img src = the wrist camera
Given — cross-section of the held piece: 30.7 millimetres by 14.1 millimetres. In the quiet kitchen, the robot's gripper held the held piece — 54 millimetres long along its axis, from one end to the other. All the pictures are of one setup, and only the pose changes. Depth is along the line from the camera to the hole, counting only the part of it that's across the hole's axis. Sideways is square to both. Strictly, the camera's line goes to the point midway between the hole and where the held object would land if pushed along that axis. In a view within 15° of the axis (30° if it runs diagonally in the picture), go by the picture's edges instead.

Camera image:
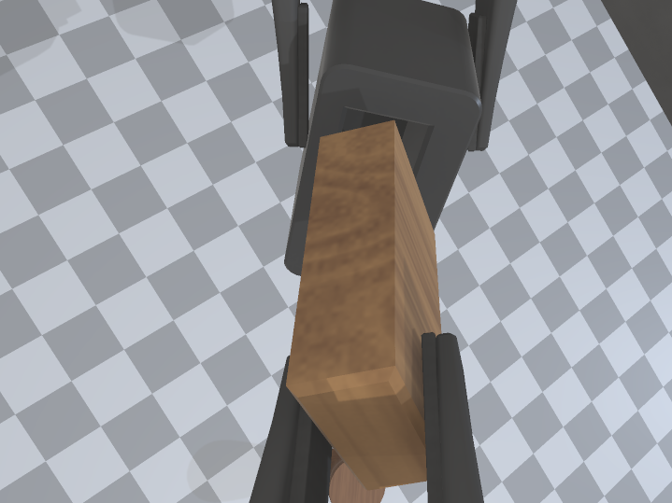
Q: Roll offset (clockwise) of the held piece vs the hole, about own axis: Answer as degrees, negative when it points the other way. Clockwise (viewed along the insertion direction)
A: -30
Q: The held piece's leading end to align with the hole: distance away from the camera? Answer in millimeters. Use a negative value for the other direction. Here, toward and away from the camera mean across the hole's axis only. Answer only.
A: 8.6
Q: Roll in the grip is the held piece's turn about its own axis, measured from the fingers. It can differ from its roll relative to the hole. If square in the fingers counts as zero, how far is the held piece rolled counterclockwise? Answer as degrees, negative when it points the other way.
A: 5

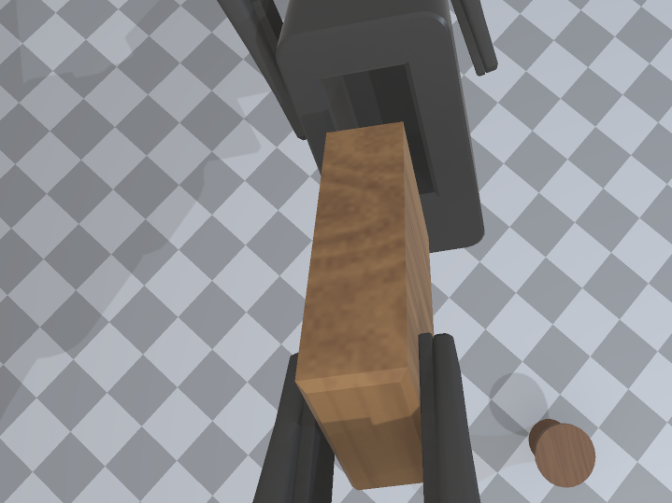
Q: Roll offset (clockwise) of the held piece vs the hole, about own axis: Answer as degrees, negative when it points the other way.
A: 2
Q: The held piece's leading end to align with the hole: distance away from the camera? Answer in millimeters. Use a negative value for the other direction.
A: -2.4
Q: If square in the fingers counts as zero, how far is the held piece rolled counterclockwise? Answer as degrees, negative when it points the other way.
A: 0

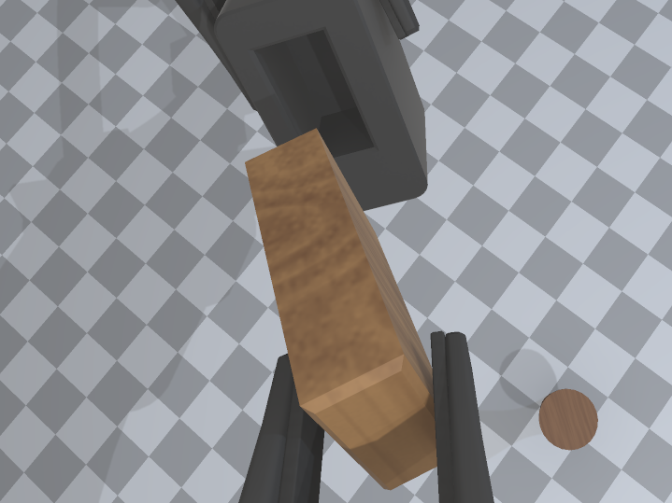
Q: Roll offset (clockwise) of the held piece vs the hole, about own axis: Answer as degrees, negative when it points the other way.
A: -1
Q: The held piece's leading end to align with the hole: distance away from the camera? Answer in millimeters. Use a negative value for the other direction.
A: 1.6
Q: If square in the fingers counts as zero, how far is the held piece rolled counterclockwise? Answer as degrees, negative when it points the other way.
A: 9

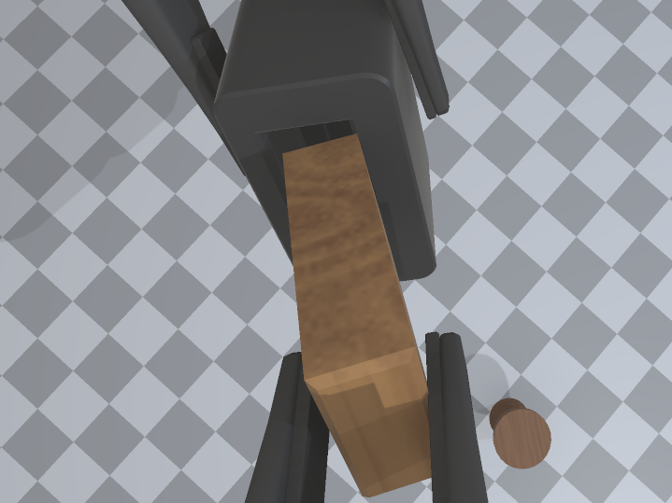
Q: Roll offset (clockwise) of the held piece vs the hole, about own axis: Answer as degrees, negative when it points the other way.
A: 0
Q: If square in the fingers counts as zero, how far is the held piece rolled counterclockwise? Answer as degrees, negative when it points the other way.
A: 1

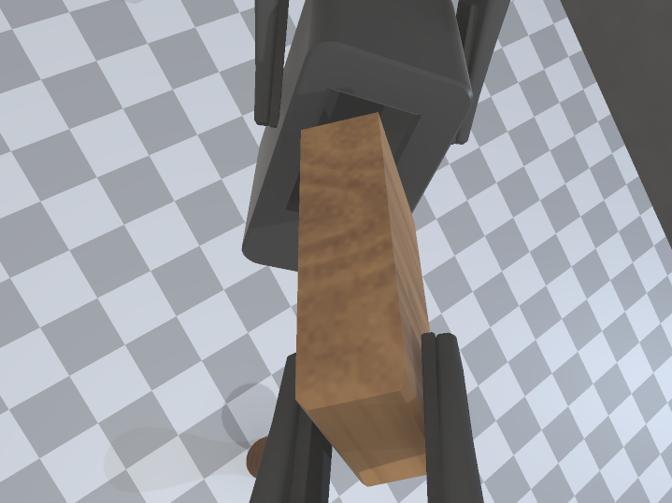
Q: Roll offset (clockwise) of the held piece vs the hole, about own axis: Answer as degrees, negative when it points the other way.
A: -34
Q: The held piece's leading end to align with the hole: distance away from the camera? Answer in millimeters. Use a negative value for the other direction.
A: 4.0
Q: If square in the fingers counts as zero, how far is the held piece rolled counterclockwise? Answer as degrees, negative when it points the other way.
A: 3

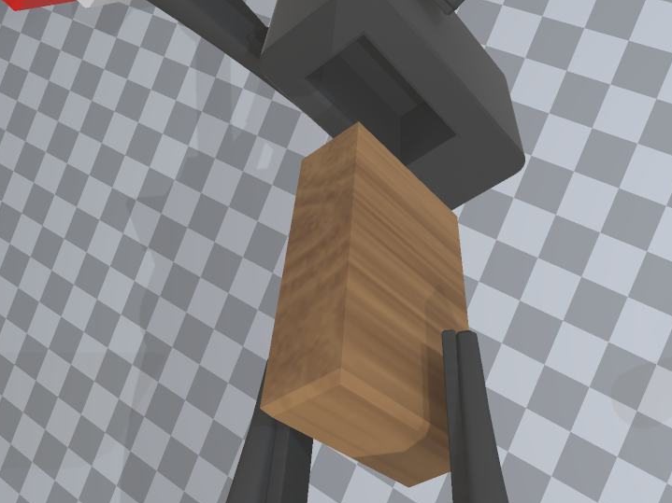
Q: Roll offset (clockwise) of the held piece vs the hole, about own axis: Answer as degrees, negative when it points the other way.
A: 0
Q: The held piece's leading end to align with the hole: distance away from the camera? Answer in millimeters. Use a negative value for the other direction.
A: -0.3
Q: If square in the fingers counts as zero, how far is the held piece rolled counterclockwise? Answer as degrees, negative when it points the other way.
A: 29

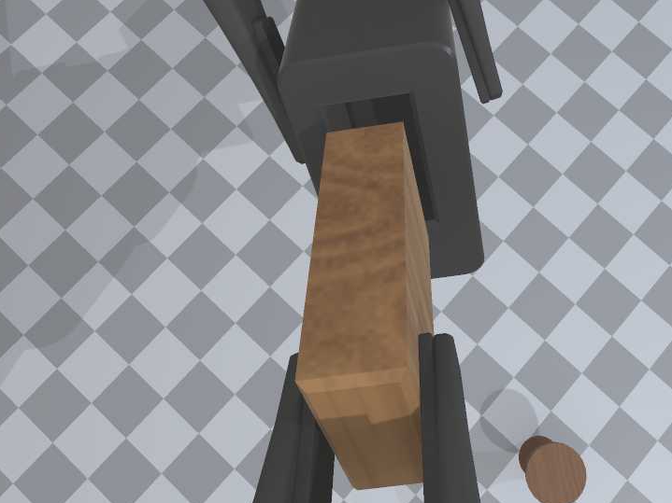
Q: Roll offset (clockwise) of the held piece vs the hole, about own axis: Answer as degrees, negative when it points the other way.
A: 0
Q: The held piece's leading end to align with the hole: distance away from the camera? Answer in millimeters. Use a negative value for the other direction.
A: 0.0
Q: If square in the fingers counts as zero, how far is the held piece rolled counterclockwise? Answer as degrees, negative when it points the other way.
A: 0

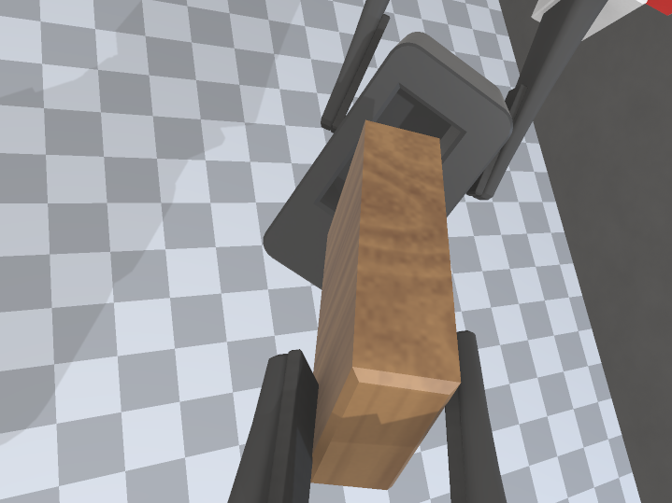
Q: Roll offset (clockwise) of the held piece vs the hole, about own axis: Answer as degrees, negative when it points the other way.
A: -17
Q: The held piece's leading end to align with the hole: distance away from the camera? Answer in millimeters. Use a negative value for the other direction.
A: 2.7
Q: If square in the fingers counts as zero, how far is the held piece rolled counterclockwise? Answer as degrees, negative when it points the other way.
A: -27
